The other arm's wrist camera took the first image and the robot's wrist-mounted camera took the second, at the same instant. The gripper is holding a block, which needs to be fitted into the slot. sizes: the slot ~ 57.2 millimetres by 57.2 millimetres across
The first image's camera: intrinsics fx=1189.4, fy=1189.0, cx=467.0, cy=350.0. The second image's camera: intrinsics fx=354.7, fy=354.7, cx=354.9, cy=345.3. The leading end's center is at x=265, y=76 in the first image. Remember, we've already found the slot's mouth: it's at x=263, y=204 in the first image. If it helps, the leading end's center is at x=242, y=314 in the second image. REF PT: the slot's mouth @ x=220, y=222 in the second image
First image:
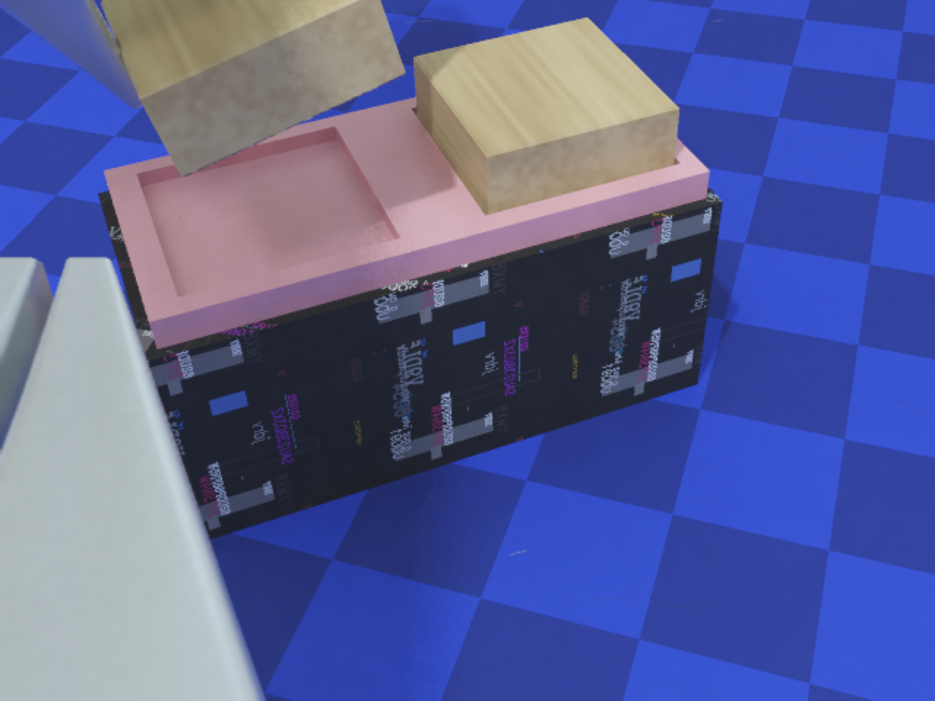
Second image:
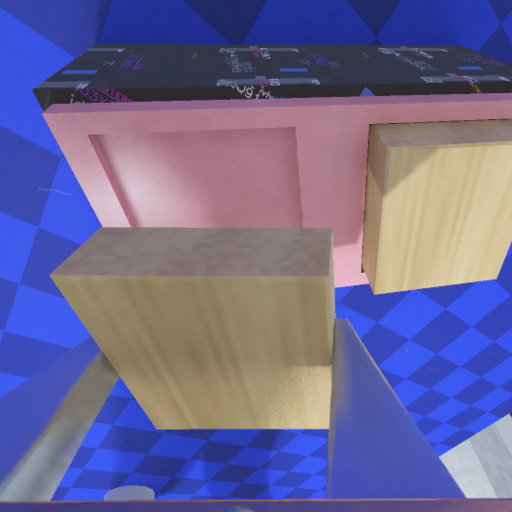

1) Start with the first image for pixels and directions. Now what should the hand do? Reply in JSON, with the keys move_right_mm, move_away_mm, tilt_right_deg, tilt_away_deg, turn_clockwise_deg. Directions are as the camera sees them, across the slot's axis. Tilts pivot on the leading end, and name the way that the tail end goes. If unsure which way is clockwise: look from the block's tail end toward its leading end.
{"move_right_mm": -6.0, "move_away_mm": 6.7, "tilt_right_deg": 13, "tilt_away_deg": -1, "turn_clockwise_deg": 1}
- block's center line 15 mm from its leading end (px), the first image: x=240, y=21
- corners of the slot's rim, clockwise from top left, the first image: x=136, y=173, x=335, y=126, x=400, y=237, x=178, y=297
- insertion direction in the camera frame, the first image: [0.03, 0.73, 0.68]
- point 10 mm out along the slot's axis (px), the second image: x=220, y=237
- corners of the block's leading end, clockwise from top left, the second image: x=107, y=228, x=329, y=229, x=335, y=373, x=181, y=373
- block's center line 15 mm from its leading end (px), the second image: x=230, y=350
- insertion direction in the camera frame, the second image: [-0.23, -0.73, 0.65]
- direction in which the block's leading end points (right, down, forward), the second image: [-0.01, -0.70, 0.71]
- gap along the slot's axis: 40.9 mm
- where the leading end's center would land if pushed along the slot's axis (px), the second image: x=239, y=240
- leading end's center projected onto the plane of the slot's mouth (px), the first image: x=288, y=215
